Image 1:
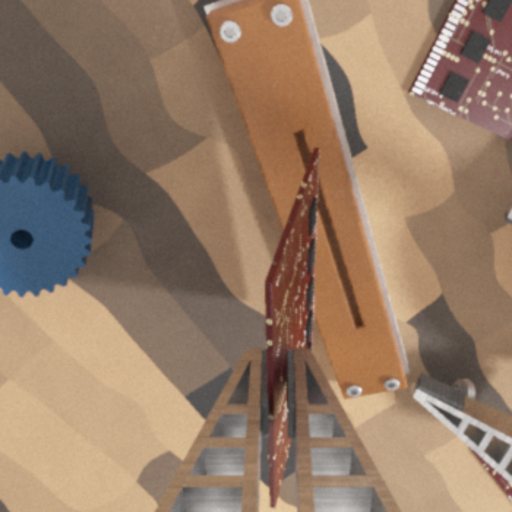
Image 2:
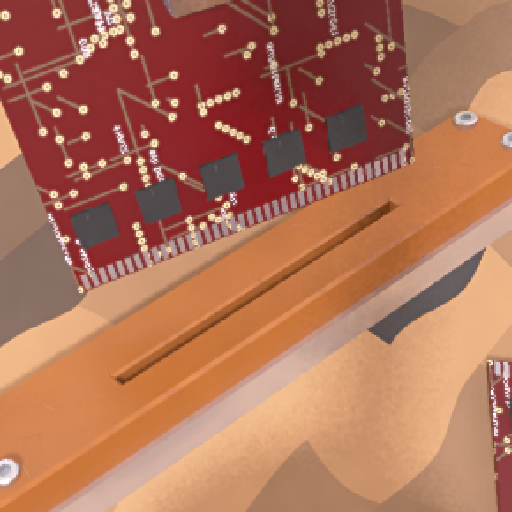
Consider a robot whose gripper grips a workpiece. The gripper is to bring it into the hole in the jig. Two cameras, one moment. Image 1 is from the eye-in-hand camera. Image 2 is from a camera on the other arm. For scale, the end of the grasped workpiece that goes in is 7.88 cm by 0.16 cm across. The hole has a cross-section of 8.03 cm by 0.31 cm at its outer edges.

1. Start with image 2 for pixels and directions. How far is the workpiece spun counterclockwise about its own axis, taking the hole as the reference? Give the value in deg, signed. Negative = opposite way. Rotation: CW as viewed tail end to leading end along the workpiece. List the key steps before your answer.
Across its leading end, its midline runs from [87, 289] to [405, 164]
Matched to the hole, that would run from [106, 312] to [375, 149]
So it's rolled about 18° clockwise
Answer: -18
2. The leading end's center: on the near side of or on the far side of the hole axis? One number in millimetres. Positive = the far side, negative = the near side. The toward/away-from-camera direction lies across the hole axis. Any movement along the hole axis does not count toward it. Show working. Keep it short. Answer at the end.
Image 2: leading end at [248, 226], hole at [264, 284]
Image 1: leading end at [313, 258], hole at [331, 239]
Let g be the gap along the axis, d the offset away from image 2's camera, and s the offset to the right in image 2
s ≈ -1.8 mm
In image 2 it looks 13.0 mm out along the axis: 0.75 g + 0.66 d = 13.0
In image 1 it looks -6.1 mm across the axis (right is positive): -0.93 d + 0.36 s = -6.1
Solving: g = 12.2 mm, d = 5.9 mm
Answer: 5.9
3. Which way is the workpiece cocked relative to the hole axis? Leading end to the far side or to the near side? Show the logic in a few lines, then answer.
Leading end at [248, 226]
30 mm back along its center line: [216, 92]
If it were straight, that would be at [230, 99]
The difference has a component of 10.6 px to the far side
At about 2.66 px/mm, that's 10.6 / 2.66 = 4.0 mm
Its tail end leans asin(4.0 / 30) = 8° that way, so its leading end points to the near side
Answer: near side
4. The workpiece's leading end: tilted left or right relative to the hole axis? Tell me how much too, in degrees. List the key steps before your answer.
Leading end at [248, 226]
30 mm back along its center line: [216, 92]
If it were straight, that would be at [230, 99]
The difference has a component of 12.7 px left
At about 5.21 px/mm, that's 12.7 / 5.21 = 2.4 mm
Its tail end leans asin(2.4 / 30) = 5° that way, so its leading end points right
Answer: right, 5 degrees
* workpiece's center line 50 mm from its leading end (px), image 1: [282, 368]
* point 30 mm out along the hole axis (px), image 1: [333, 291]
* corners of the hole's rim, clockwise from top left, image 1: [293, 135], [303, 132], [363, 326], [355, 327]
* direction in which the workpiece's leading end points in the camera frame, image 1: [0.20, -0.56, 0.80]
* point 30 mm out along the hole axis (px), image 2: [249, 169]
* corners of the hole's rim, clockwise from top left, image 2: [115, 374], [388, 199], [398, 204], [123, 382]
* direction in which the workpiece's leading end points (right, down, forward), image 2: [0.25, 0.72, 0.65]
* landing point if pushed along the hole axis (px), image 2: [254, 269]
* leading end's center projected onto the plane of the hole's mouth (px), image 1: [313, 239]
